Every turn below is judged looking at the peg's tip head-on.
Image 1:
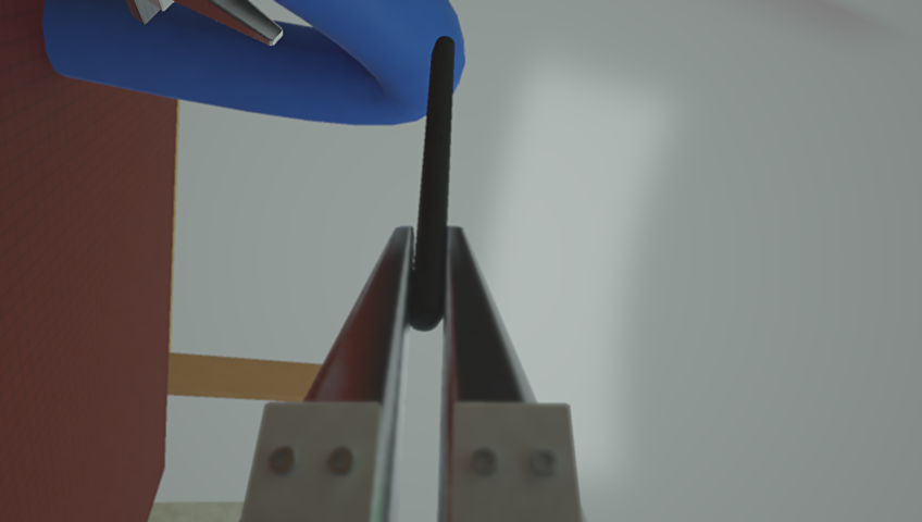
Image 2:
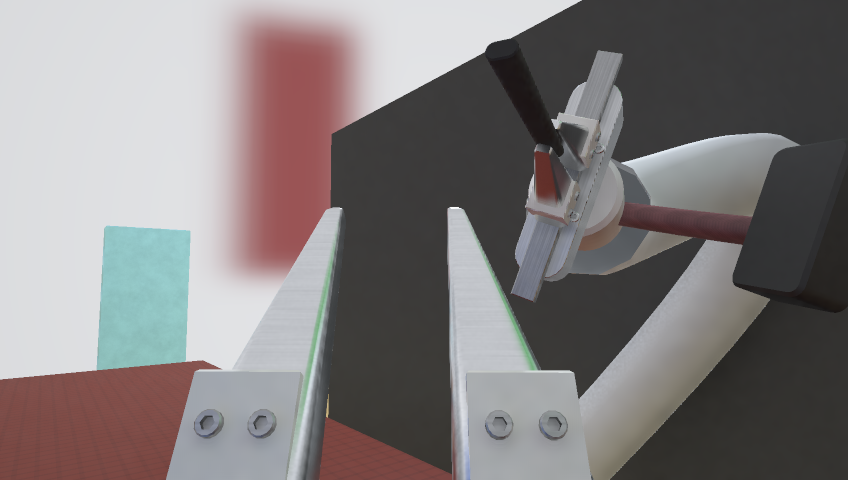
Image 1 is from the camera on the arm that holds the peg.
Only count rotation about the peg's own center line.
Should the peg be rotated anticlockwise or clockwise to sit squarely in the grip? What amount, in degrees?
Clockwise, 20.5 degrees

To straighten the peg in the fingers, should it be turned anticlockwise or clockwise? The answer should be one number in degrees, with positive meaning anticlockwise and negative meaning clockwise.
-20.5
